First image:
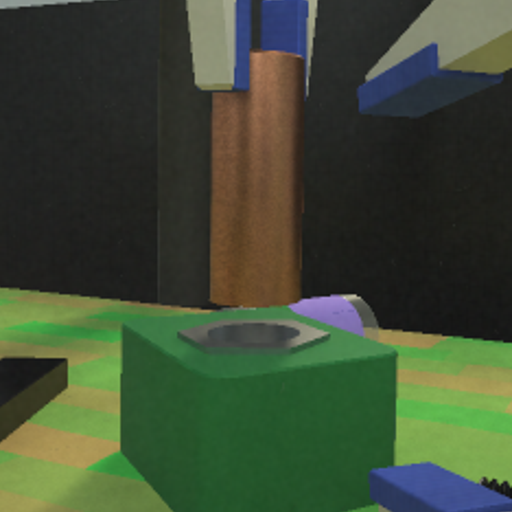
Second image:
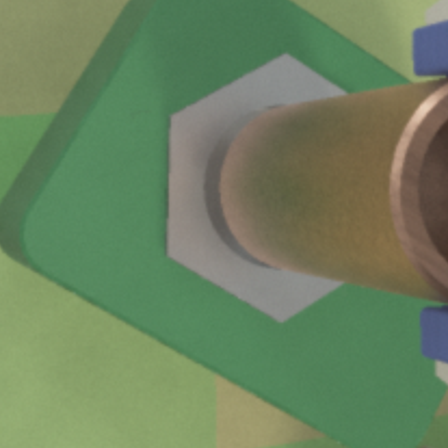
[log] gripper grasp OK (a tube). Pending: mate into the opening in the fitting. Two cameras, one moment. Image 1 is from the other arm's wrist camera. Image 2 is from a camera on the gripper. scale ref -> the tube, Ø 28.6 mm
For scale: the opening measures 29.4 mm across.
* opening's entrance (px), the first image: x=254, y=332
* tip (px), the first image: x=255, y=299
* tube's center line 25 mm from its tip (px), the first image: x=256, y=219
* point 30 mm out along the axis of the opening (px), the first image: x=255, y=237
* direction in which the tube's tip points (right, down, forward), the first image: [-0.02, 1.00, 0.06]
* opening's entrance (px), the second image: x=283, y=186
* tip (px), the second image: x=301, y=187
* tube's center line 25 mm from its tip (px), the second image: x=352, y=187
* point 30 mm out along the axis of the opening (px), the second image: x=342, y=187
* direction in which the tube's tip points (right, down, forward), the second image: [-0.38, 0.08, 0.92]
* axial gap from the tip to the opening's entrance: 11 mm
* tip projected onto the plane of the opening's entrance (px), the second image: x=282, y=186
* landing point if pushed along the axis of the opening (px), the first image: x=254, y=332
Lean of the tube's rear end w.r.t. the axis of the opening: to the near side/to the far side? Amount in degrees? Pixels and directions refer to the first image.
0°
